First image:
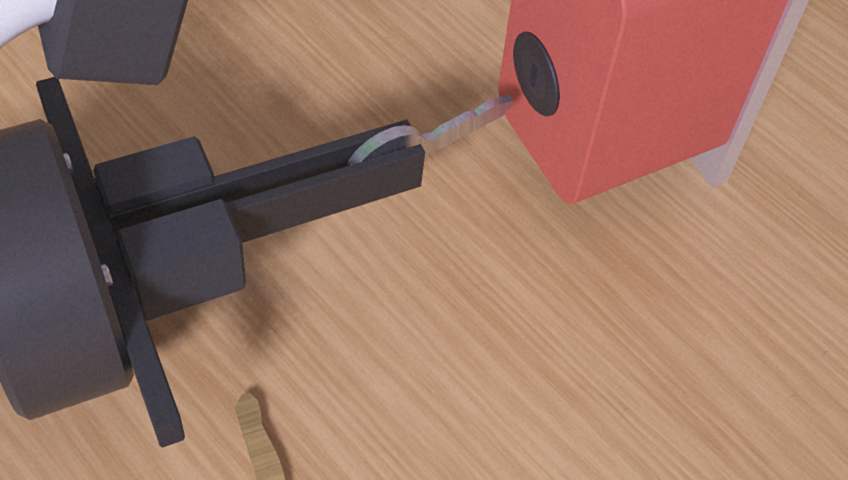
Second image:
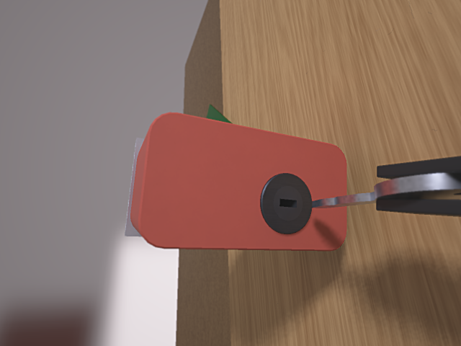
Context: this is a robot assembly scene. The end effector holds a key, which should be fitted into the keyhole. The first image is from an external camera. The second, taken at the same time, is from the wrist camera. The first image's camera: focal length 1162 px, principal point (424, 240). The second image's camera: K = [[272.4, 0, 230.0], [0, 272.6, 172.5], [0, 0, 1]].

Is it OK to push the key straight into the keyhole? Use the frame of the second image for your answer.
No. Tilt the key's back end 5° toward the bottom of the picture and 5° to the near side, pivoting on its leading end. Shift the key 1 mm toward the top of the picture and 7 mm to the near side. Then push it straight in.
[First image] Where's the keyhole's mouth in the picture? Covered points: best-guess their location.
(533, 75)
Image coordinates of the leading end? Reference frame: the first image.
(510, 100)
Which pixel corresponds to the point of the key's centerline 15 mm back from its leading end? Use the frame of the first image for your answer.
(463, 124)
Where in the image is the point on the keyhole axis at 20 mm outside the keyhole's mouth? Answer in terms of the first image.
(467, 98)
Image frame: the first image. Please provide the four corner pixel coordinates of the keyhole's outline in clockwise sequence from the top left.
(532, 61), (538, 69), (534, 88), (529, 81)
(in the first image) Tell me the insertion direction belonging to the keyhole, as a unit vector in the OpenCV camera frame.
[0.90, -0.35, 0.28]
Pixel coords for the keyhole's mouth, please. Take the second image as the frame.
(288, 203)
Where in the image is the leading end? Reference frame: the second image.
(314, 204)
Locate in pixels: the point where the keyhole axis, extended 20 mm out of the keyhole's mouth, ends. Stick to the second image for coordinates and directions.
(324, 202)
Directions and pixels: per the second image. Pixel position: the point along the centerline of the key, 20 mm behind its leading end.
(361, 198)
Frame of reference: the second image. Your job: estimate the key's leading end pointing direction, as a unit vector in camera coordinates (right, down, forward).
[-0.46, 0.19, 0.86]
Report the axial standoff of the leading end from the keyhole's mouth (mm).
6
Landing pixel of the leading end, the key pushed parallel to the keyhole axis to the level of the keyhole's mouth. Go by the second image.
(303, 204)
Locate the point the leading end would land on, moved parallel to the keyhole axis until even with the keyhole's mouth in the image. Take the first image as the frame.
(530, 92)
